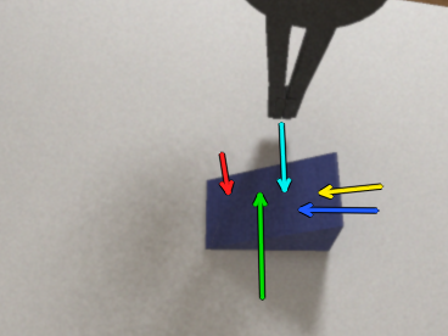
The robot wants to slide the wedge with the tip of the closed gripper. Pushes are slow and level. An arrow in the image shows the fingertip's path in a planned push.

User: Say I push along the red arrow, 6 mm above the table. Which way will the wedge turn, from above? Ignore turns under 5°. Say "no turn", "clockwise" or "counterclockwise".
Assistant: counterclockwise
